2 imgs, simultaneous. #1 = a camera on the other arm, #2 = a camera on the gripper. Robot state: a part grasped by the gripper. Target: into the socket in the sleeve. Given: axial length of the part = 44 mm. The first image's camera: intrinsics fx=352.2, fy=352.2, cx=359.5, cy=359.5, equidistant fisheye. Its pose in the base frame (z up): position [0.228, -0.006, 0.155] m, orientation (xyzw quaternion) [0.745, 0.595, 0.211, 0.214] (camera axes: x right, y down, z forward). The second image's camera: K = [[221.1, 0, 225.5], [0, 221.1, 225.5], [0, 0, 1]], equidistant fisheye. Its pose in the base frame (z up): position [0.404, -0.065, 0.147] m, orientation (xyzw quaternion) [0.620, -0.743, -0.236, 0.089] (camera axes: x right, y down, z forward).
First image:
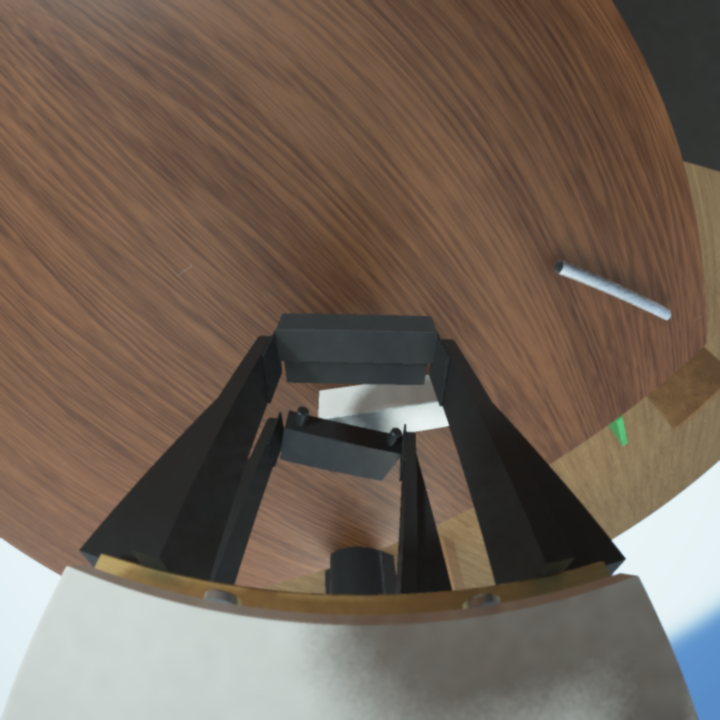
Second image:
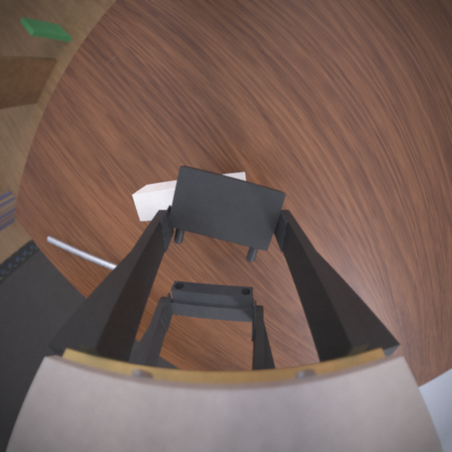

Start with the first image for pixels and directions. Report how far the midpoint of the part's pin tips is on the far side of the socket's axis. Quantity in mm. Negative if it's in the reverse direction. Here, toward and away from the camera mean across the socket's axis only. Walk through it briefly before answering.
The first image: leading end at (350, 421), socket at (355, 376)
The second image: leading end at (214, 251), socket at (211, 289)
Let g be the gap along the axis, d the offset away from the first image's camera, and s the offset to the right in the first image
s ≈ -1.8 mm
In the first image it looks 20.2 mm out along the axis: 0.79 g - 0.61 d = 20.2
In the second image it looks 21.6 mm out along the axis: 0.72 g + 0.68 d + 0.13 s = 21.6
Solving: g = 27.7 mm, d = 2.8 mm
=> 2.8
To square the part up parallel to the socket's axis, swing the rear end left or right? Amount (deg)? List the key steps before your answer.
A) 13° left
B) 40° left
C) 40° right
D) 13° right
Leading end at (350, 421)
30 mm back along its center line: (337, 451)
If it were straight, that would be at (350, 463)
The difference has a component of 13.4 px left
At about 1.96 px/mm, that's 13.4 / 1.96 = 6.8 mm
Its rear end leans asin(6.8 / 30) = 13° that way, so its leading end points right
=> D
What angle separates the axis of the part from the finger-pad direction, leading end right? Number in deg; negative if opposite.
15
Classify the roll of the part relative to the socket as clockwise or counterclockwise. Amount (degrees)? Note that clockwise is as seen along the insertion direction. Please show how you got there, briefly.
Across its leading end, its midline runs from (297, 409) to (402, 432)
Matched to the socket, that would run from (296, 412) to (402, 429)
So it's rolled about 4° counterclockwise
=> Counterclockwise, 4°
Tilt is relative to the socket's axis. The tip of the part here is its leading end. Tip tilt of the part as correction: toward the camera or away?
As correction, the tip should be tilted 12° away from the camera.
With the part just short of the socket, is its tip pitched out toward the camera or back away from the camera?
Out toward the camera
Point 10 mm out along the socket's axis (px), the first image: (355, 396)
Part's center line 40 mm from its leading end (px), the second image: (231, 184)
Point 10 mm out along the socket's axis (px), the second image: (211, 277)
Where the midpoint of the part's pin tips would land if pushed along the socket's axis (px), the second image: (215, 286)
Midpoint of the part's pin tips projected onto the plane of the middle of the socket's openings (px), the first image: (351, 372)
